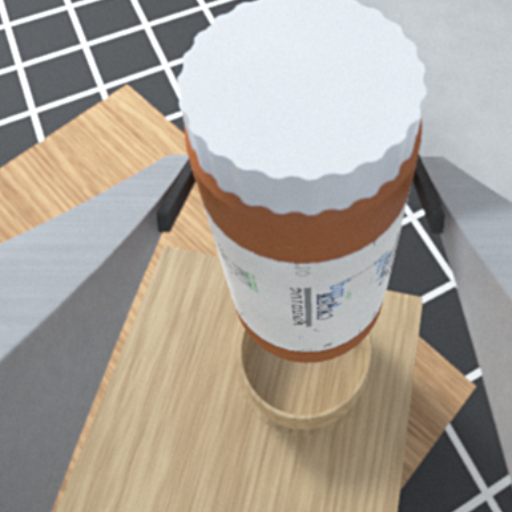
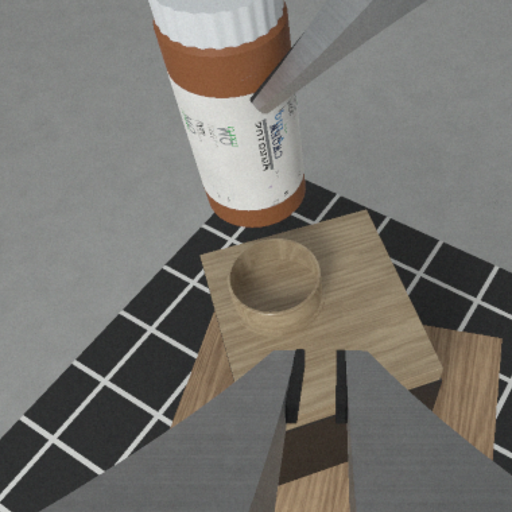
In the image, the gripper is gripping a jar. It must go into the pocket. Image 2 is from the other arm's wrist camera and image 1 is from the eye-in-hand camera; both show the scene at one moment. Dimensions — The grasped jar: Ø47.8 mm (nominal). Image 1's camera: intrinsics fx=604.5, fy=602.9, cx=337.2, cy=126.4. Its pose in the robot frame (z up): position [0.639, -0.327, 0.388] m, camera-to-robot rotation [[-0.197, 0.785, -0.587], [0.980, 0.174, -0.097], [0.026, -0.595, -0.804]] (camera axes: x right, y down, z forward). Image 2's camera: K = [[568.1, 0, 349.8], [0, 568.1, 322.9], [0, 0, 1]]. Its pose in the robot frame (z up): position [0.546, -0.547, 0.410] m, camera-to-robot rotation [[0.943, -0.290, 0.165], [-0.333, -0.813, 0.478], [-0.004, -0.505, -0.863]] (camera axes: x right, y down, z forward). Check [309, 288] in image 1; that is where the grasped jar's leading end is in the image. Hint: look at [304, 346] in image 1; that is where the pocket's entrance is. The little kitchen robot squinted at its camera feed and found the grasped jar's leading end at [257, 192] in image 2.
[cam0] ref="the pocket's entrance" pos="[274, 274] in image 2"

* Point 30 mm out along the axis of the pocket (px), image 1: [303, 322]

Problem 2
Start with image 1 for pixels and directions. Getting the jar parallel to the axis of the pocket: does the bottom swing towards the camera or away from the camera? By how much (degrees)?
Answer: 0.0°
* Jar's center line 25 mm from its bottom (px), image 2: [249, 153]
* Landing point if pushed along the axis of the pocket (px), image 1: [311, 349]

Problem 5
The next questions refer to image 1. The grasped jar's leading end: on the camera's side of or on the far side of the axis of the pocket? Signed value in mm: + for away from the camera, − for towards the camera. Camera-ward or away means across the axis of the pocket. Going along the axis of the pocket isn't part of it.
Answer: -1
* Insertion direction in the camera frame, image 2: [0.00, 0.51, 0.86]
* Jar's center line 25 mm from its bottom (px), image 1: [308, 255]
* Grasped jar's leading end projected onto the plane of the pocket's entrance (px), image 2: [273, 270]
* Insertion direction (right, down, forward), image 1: [-0.03, 0.59, 0.80]
